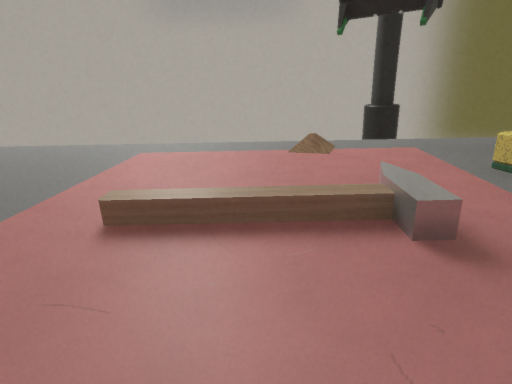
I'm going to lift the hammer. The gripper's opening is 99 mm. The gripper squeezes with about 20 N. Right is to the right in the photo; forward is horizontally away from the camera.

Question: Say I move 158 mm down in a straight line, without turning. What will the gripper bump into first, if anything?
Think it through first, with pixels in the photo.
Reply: Path of the gripper's tip: (378, 28) to (369, 146)
Height above the table: 147 mm to -11 mm
After 146 mm, a finger hits the table at (411, 141).
Answer: The table
